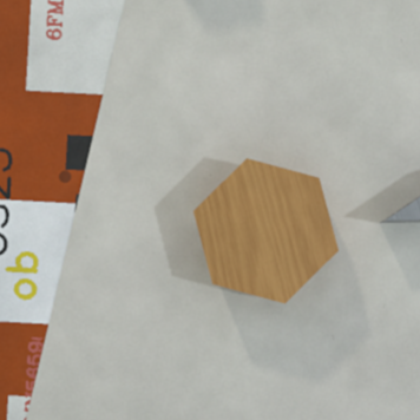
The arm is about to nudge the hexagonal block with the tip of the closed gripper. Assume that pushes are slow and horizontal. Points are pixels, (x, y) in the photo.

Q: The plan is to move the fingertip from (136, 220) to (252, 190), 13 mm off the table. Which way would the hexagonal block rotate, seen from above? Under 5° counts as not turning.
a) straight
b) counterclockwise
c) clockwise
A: c
